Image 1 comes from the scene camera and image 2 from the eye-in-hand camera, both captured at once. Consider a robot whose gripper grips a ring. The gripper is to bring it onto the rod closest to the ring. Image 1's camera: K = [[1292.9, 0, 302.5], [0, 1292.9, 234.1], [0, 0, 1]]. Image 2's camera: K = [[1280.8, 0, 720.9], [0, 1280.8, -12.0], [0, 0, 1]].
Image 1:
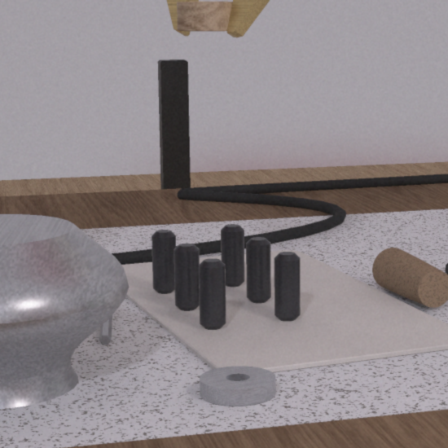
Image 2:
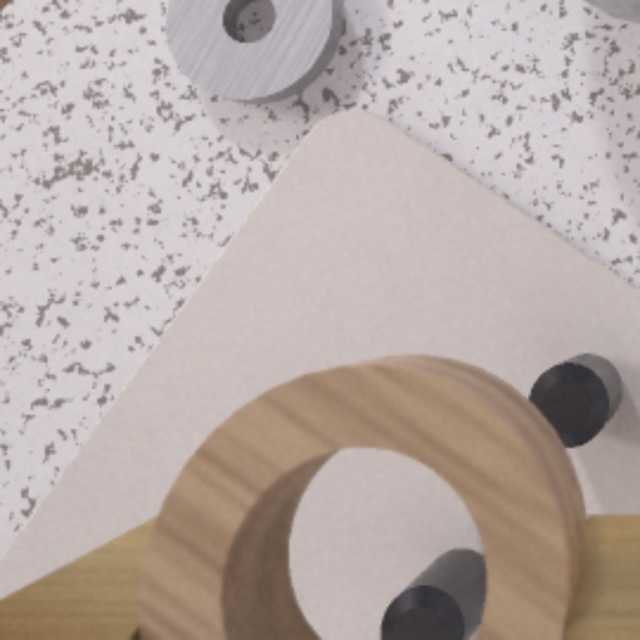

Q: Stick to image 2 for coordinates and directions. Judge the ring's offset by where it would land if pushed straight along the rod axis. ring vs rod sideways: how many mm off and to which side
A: 0.8 mm, right
